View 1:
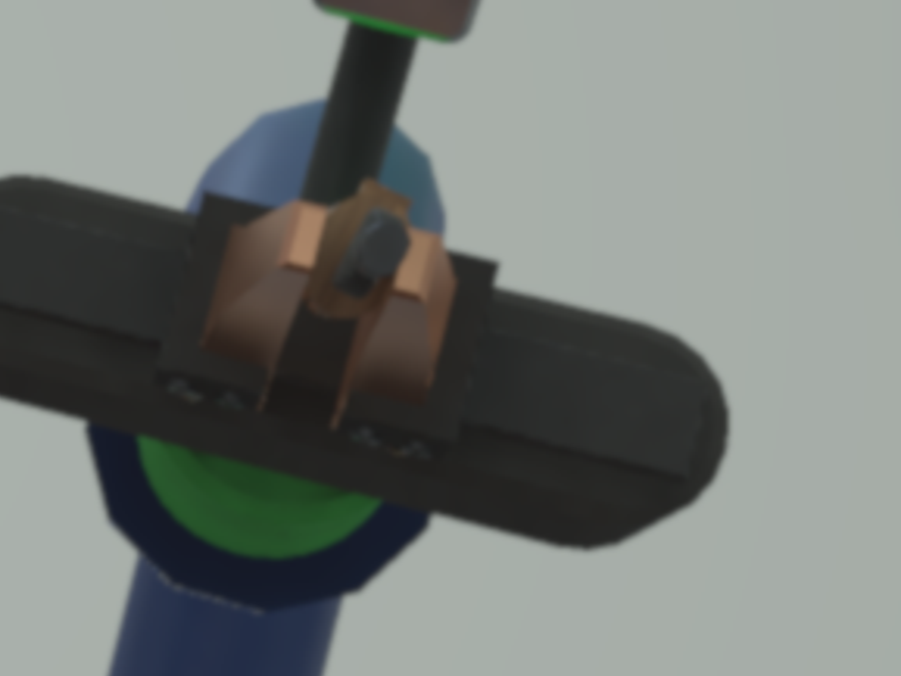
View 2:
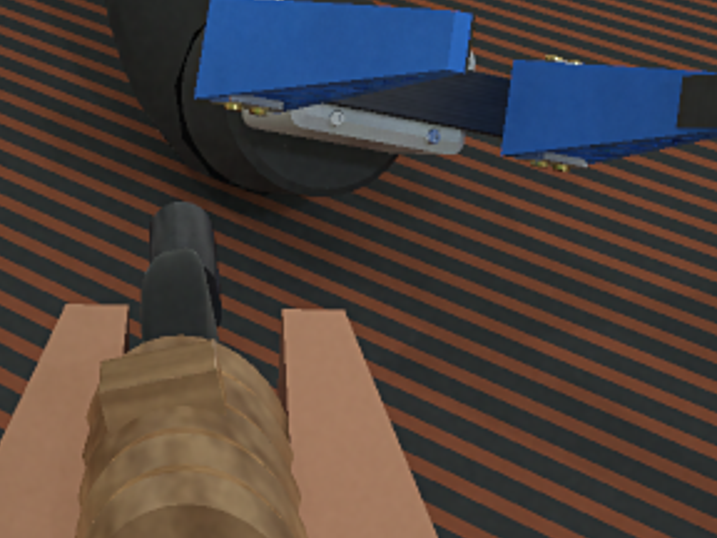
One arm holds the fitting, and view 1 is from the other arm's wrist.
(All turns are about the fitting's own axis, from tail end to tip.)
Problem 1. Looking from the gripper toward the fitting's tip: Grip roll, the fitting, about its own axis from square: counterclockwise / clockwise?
counterclockwise
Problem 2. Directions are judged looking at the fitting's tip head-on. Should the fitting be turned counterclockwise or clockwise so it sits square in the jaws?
counterclockwise
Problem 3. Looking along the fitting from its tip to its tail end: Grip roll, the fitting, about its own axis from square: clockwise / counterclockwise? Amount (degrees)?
12.4° clockwise
